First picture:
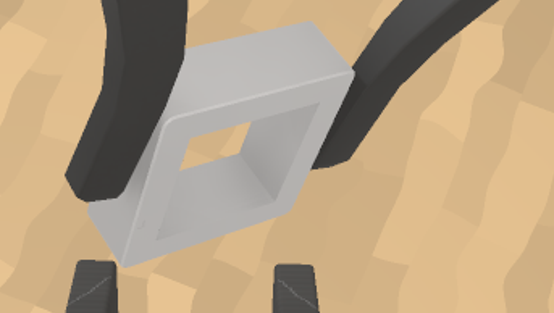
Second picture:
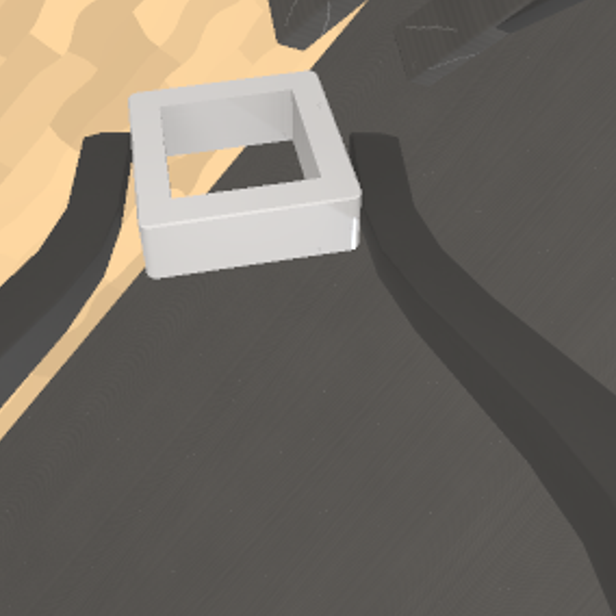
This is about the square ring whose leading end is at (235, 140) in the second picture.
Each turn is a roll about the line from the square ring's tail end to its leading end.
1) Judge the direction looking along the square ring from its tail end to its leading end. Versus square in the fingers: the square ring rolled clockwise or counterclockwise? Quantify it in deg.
Clockwise, 9°
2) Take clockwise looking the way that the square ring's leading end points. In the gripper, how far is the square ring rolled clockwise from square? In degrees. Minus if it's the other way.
9
